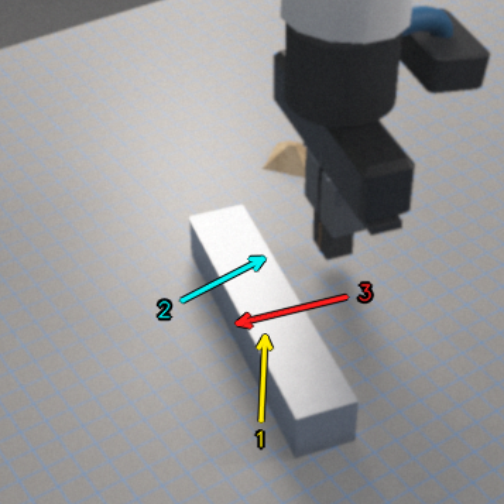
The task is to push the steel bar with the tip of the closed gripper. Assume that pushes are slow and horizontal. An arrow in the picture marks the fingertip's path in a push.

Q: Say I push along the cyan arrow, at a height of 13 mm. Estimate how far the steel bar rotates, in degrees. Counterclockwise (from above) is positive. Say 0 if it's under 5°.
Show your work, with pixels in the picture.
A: The push goes from (182, 300) to (263, 258).
In the picture, it goes mostly right.
The center of mass is at (266, 320).
The push's line passes above the center of mass.
Pushing right, above the center of mass, turns it clockwise.
Answer: -26
